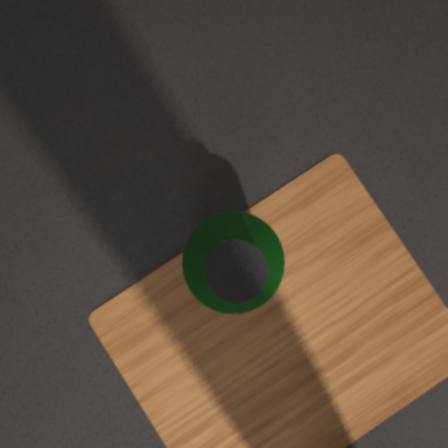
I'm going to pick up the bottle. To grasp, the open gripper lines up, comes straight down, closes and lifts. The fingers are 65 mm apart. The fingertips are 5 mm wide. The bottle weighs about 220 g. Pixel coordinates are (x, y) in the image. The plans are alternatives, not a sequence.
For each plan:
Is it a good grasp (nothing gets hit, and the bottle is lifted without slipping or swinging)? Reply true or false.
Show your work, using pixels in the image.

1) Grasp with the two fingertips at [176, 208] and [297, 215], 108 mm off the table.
Way in: clear.
Between the pads: nothing. They close 11 mm to the side of it.
Answer: false

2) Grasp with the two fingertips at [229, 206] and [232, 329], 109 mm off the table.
Way in: clear.
The fingers overlap it by 22 mm from their tips.
Width at the pads: 29 mm
Once gripped, the pads press on it about 20° from head-on.
Weight: about 220 g
Center of mass: [231, 256], 2 mm horizontally from the middle of where it's gripped
The pads can hold that.
Answer: true

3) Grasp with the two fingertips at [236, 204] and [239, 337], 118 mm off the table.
Way in: clear.
The fingers overlap it by 12 mm from their tips.
Width at the pads: 27 mm
Once gripped, the pads press on it head-on.
Weight: about 220 g
Center of mass: [231, 256], 2 mm horizontally from the middle of where it's gripped
The pads can hold that.
Answer: true
